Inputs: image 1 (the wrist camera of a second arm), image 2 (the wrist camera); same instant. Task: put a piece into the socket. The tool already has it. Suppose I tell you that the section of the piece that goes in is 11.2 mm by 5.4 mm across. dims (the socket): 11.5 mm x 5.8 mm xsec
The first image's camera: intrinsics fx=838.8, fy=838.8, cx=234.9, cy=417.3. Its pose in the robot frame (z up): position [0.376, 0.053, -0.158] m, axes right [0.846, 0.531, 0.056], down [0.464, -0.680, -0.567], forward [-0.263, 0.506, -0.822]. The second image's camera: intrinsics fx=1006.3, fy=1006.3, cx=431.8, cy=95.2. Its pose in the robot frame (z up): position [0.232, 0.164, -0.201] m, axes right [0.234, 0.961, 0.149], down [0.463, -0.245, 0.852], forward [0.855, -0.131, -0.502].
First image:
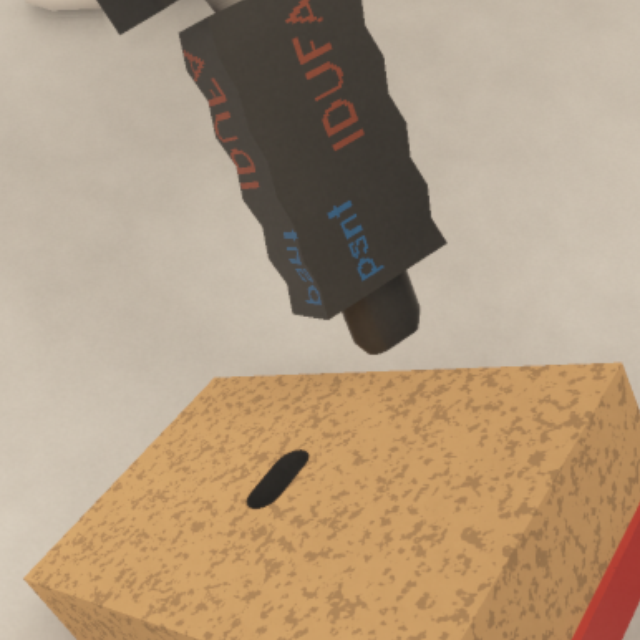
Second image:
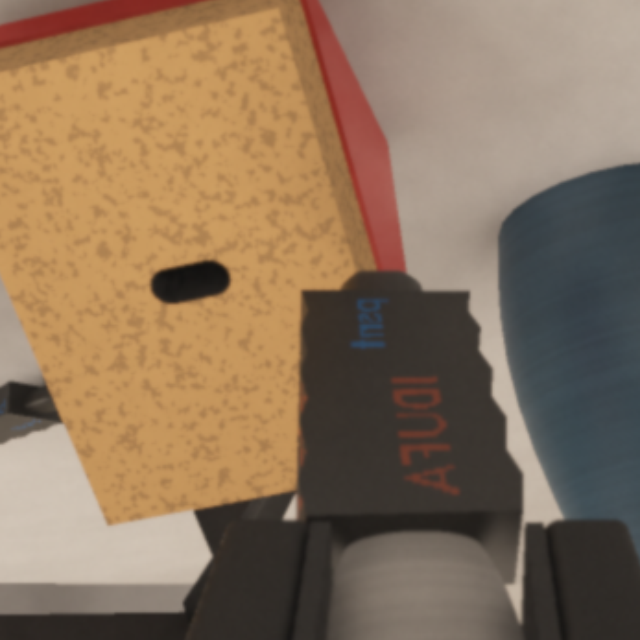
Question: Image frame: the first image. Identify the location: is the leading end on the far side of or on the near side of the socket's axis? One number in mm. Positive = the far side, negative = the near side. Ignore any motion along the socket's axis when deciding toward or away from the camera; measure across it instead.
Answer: 13

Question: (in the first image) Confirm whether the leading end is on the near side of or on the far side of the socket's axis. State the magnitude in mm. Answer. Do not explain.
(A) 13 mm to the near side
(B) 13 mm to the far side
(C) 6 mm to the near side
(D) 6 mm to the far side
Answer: B

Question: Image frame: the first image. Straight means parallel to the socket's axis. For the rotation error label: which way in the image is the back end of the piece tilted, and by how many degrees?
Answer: Right, 6°

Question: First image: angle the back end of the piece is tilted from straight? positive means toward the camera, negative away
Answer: -3°

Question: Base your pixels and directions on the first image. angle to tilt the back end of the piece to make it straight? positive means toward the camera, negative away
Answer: +3°

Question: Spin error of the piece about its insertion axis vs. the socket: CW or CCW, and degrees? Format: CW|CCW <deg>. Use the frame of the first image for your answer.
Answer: CW 17

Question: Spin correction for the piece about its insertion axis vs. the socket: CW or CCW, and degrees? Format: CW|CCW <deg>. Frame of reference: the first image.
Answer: CCW 17
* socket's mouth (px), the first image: [277, 478]
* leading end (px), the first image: [392, 339]
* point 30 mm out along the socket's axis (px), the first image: [159, 292]
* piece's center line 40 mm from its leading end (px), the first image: [285, 61]
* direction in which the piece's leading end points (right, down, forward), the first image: [0.41, 0.83, 0.39]
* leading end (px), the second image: [380, 284]
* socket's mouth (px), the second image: [190, 282]
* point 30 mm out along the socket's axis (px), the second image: [129, 419]
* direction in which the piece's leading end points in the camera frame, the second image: [-0.11, -0.33, 0.94]
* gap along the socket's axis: 3 mm
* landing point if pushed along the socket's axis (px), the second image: [381, 272]
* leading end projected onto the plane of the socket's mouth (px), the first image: [401, 356]

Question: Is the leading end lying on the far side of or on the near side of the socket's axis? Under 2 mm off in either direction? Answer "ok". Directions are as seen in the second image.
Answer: near side
